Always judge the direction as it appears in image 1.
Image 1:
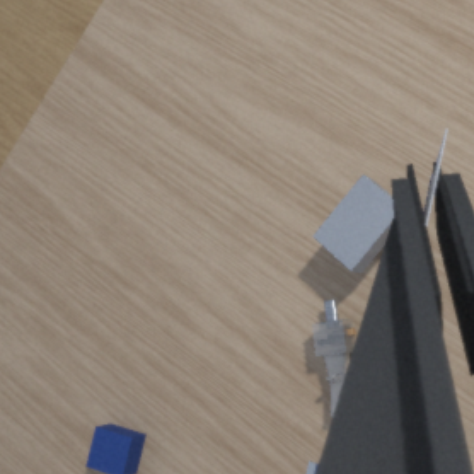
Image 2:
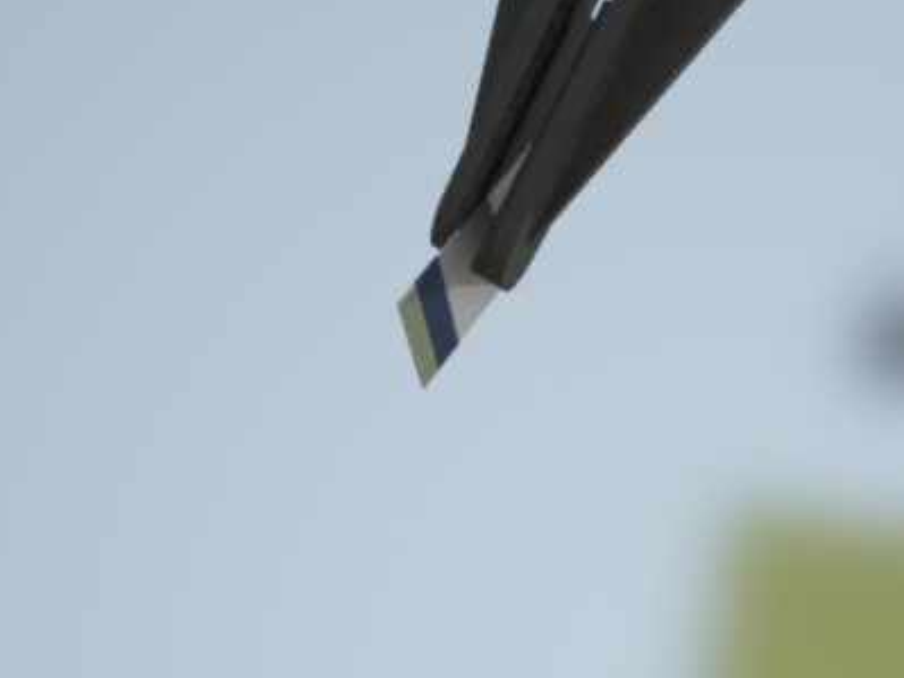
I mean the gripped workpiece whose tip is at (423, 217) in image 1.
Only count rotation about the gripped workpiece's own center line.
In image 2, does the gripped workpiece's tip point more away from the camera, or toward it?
toward
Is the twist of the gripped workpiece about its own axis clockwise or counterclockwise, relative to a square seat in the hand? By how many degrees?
clockwise, 18 degrees
